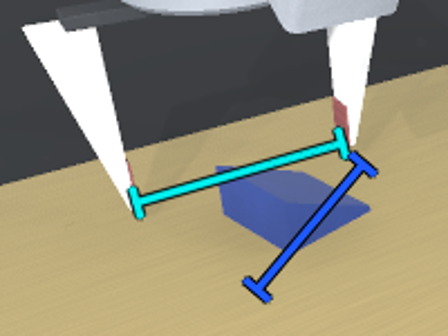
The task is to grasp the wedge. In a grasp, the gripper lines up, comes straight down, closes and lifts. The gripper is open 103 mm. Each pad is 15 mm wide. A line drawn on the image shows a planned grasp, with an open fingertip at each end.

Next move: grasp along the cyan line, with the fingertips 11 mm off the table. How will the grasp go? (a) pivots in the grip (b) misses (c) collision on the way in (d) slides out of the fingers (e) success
d
